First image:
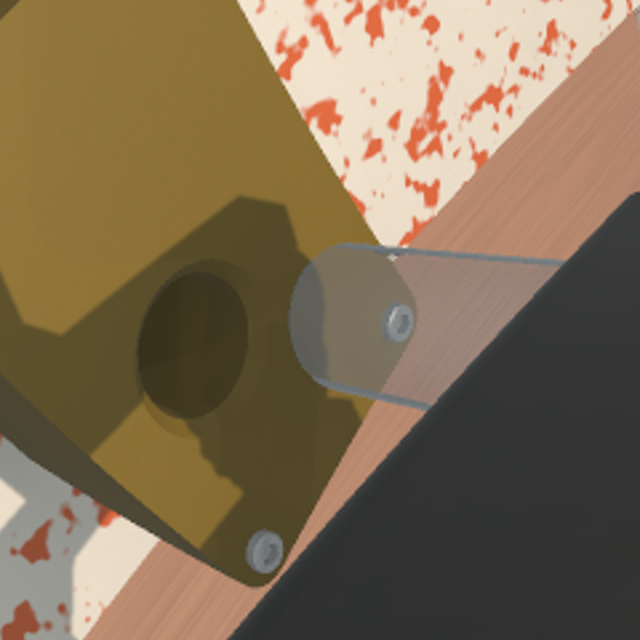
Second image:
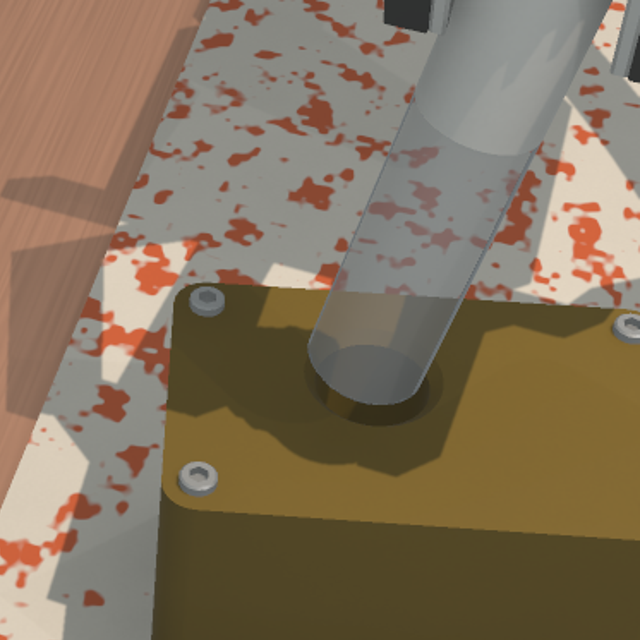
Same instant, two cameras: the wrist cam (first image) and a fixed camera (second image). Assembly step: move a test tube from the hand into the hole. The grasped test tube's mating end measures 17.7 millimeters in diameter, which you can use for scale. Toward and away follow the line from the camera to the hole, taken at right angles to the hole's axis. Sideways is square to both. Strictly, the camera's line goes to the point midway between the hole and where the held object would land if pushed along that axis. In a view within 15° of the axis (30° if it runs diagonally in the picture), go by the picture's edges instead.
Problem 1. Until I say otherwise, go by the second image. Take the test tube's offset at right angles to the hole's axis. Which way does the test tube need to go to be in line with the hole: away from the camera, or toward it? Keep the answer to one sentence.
It needs to go away from the camera.

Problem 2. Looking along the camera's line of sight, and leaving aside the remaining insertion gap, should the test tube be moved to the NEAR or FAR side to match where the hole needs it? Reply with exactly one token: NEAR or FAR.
FAR

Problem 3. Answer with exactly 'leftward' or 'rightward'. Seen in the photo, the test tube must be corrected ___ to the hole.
rightward

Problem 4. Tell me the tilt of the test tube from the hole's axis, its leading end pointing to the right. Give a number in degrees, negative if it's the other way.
-11

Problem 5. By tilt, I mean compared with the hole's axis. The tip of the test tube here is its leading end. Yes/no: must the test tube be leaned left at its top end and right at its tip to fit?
yes
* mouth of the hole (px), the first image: [204, 349]
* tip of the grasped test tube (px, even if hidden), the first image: [342, 316]
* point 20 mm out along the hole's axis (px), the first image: [315, 392]
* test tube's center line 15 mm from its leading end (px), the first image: [423, 329]
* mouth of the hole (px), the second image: [373, 376]
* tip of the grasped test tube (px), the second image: [363, 365]
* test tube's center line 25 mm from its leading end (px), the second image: [420, 240]
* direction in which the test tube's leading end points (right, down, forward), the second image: [-0.22, 0.68, 0.70]
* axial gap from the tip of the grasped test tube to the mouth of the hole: 13.6 mm
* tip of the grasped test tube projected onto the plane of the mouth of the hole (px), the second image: [352, 428]
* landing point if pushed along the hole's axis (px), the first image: [269, 293]
